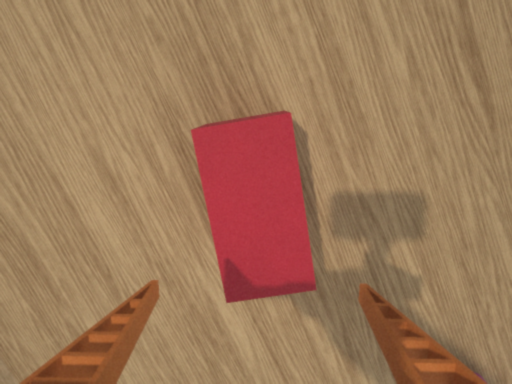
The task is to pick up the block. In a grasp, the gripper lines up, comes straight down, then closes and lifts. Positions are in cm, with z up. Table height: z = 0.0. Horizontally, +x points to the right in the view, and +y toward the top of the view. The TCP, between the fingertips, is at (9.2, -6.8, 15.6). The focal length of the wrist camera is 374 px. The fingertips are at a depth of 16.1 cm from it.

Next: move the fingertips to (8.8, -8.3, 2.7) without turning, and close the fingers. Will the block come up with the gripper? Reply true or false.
true

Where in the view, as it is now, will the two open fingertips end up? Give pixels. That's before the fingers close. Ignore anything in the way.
(199, 225) and (310, 227)

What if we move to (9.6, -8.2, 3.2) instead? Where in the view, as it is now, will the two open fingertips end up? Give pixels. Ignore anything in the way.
(207, 226) and (320, 228)

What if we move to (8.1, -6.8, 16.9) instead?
(121, 303) and (337, 307)

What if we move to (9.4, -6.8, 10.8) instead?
(185, 246) and (340, 249)
